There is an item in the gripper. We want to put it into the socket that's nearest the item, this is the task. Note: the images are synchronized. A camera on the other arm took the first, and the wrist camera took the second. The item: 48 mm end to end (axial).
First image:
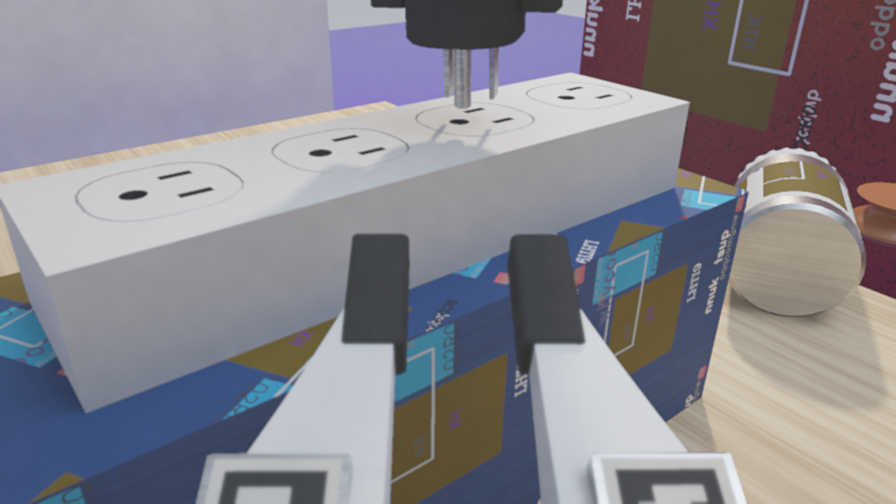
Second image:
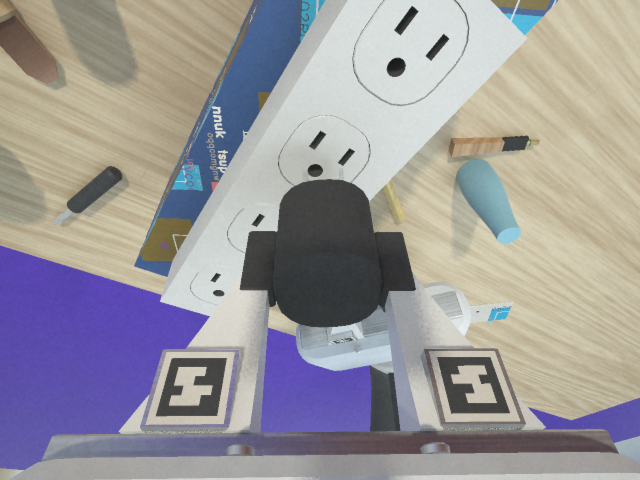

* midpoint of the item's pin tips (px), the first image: (467, 101)
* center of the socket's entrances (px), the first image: (474, 118)
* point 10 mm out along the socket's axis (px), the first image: (476, 83)
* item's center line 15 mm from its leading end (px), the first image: (467, 45)
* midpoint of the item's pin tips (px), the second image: (323, 187)
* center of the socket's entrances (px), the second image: (324, 159)
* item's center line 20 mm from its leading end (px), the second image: (325, 225)
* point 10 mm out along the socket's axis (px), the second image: (325, 175)
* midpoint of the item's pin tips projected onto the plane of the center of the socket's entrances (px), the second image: (322, 176)
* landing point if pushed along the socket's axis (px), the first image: (466, 125)
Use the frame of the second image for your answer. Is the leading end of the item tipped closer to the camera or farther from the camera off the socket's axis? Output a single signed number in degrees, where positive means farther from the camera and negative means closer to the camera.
-0.8
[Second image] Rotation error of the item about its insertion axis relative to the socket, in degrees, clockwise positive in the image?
-37.4
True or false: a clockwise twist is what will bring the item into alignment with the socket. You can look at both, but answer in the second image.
True
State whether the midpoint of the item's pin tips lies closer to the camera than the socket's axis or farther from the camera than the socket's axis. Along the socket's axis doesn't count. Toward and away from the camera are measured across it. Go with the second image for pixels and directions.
farther
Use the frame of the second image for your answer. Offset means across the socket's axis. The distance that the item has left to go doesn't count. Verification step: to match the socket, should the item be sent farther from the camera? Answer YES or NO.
NO
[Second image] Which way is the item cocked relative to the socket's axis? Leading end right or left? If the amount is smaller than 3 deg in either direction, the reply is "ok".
ok
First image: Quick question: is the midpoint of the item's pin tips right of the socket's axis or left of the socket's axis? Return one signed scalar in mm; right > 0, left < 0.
-2.2
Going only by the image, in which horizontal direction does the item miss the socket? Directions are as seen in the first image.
Leftward
